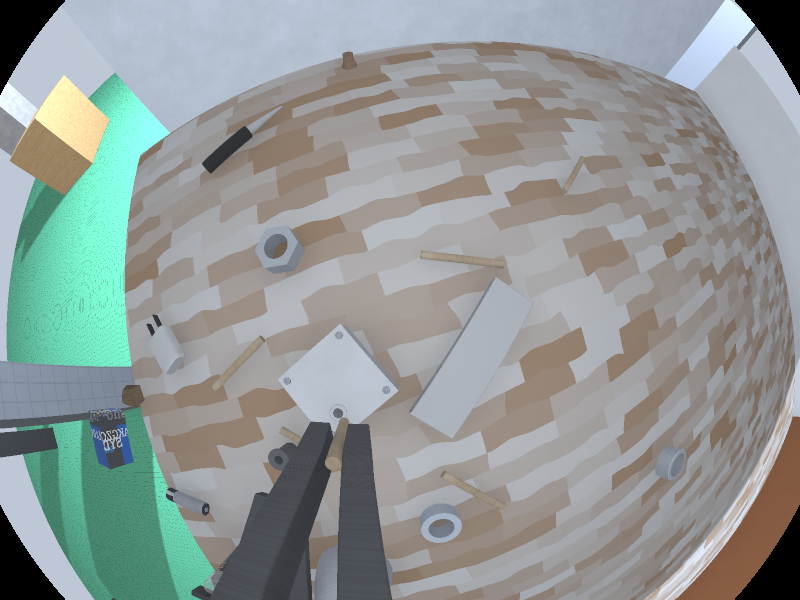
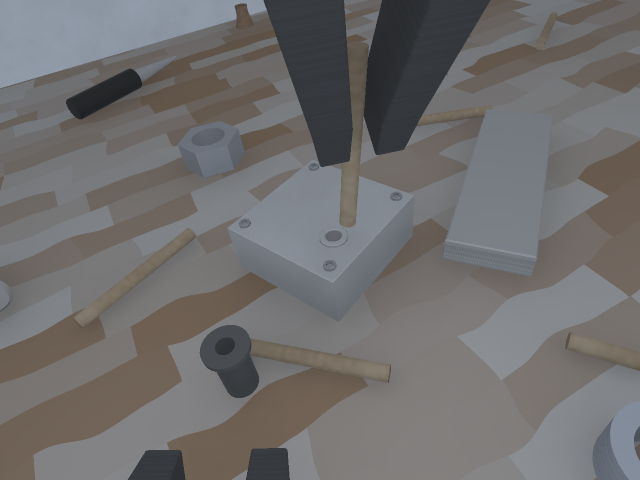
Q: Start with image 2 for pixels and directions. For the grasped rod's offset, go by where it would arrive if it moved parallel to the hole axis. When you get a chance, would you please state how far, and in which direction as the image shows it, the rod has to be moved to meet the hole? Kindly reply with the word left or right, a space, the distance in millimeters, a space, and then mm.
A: left 6.0 mm

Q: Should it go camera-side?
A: No.

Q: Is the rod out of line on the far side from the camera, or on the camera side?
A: On the camera side, 2.6 mm.

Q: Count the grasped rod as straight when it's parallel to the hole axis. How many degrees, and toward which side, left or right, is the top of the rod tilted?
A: 7 degrees, right
